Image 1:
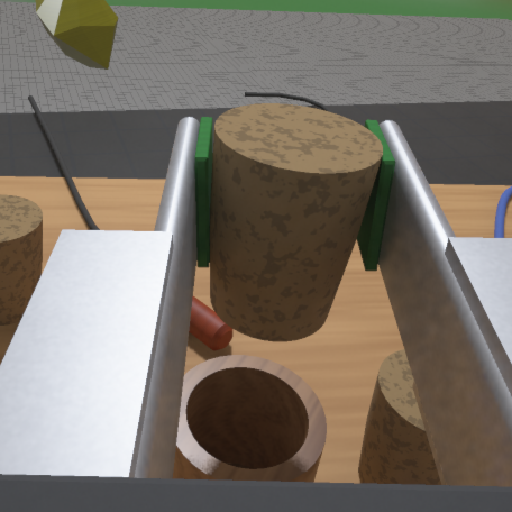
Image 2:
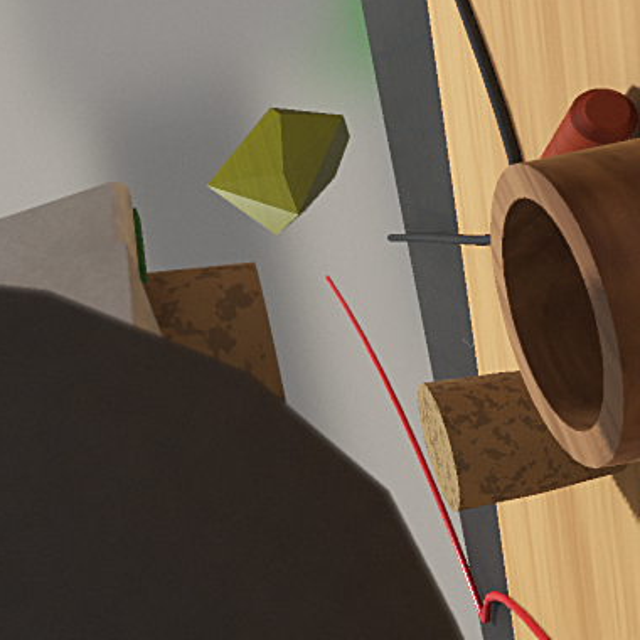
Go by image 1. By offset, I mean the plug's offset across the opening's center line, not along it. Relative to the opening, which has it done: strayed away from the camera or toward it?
away
